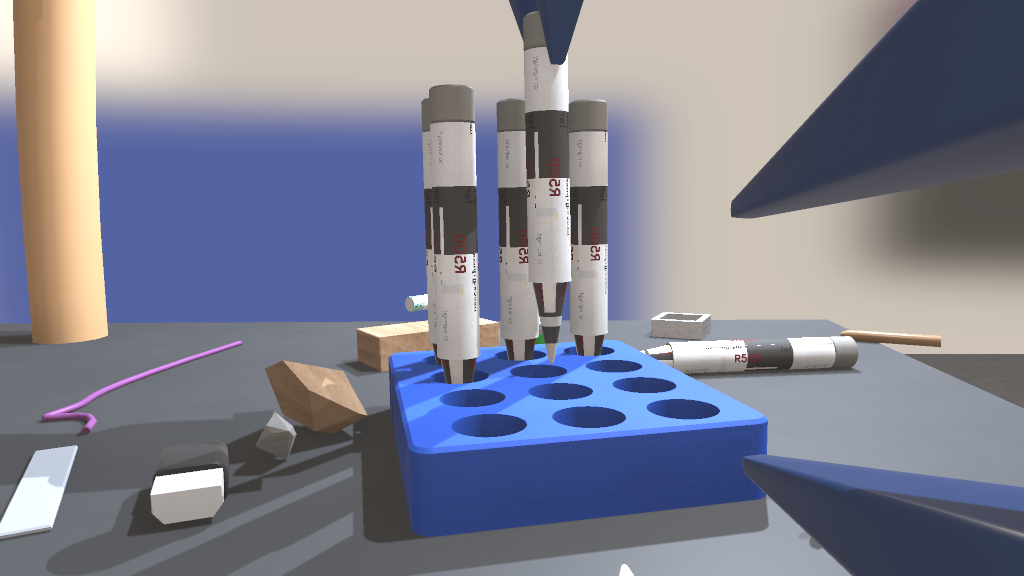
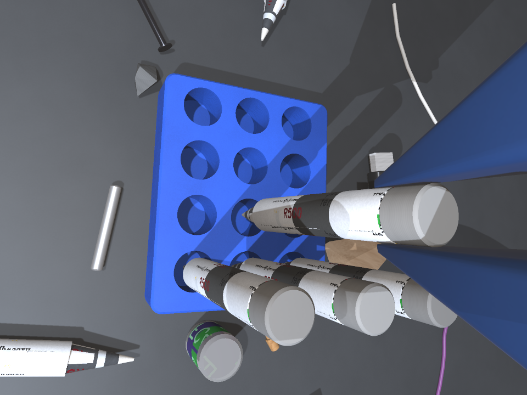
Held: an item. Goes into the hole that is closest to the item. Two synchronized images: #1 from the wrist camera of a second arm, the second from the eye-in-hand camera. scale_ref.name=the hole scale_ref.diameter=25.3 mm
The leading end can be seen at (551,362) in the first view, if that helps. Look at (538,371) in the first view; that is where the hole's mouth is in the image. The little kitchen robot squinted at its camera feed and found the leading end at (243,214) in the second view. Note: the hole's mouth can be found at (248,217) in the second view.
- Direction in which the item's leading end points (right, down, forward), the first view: [0.02, 1.00, 0.09]
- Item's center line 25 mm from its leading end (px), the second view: (259,214)
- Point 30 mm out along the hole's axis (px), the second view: (268,216)
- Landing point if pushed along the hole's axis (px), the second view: (241,214)
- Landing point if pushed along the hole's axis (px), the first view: (551,370)
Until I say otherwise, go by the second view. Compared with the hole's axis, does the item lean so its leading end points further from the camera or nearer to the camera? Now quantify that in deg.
0 degrees
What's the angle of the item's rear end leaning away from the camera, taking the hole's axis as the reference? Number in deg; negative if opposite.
0
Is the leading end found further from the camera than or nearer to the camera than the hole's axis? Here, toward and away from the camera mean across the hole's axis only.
Nearer
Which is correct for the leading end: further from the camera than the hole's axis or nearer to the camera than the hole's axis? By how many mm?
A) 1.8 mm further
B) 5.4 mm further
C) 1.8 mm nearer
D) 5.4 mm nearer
D
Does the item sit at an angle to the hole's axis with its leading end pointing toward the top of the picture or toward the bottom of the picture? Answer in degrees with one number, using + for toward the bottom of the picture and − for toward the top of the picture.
-1
